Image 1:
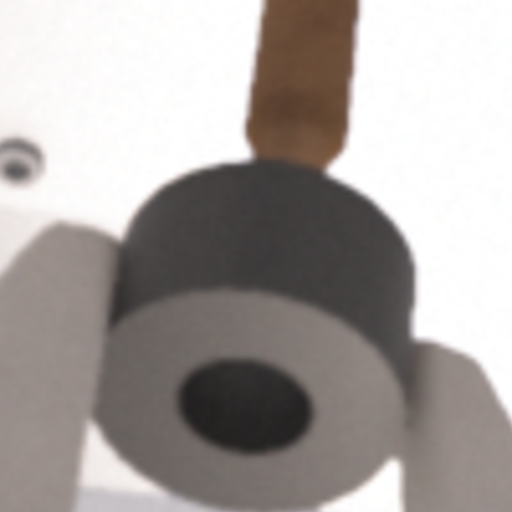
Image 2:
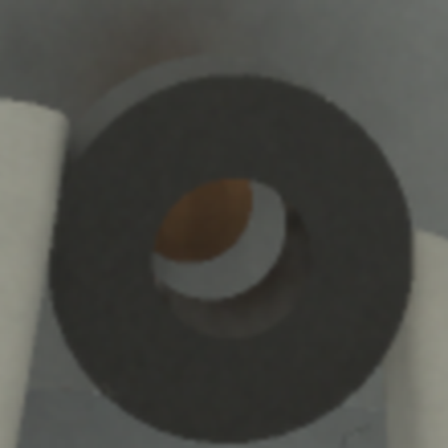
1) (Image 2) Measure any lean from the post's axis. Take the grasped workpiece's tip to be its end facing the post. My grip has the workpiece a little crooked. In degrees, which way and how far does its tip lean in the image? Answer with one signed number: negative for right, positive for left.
2.4°

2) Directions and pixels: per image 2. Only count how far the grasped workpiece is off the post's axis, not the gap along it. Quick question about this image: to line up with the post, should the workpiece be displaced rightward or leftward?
It should be displaced leftward.

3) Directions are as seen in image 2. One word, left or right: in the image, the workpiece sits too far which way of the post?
right

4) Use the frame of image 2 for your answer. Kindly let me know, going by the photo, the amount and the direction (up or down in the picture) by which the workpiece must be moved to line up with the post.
Down, 1 mm

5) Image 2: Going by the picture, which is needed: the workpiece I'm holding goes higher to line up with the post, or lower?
lower
